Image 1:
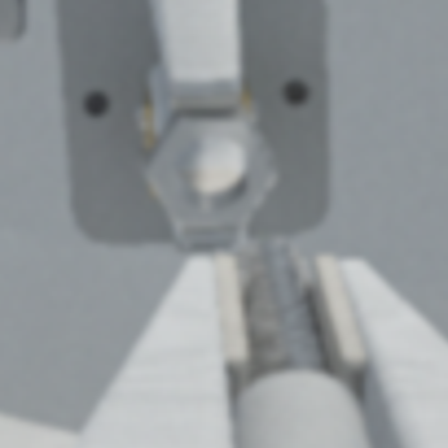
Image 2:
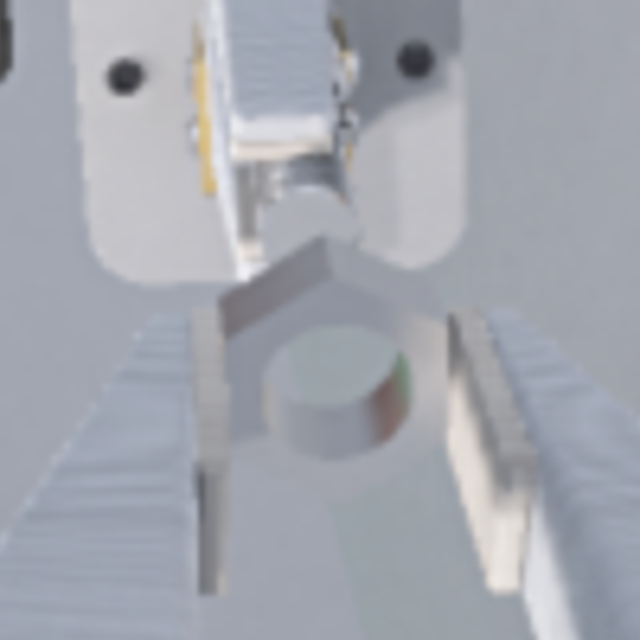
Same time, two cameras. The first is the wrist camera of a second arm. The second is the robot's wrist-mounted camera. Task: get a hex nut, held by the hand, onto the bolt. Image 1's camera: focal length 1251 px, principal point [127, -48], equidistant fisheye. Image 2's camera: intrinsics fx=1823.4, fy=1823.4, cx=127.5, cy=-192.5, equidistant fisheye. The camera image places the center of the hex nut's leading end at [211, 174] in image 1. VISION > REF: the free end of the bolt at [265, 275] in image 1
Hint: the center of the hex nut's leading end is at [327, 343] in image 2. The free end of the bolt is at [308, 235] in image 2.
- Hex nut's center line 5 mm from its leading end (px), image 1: [209, 160]
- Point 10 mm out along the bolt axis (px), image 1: [257, 232]
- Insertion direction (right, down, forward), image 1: [-0.03, 0.18, -0.98]
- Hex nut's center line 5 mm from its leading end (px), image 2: [334, 379]
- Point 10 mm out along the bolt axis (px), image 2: [314, 289]
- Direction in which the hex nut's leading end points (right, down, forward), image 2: [0.02, -0.15, 0.99]
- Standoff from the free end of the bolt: 26.9 mm
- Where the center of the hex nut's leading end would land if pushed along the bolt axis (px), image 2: [309, 187]
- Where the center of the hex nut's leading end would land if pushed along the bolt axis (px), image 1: [222, 276]
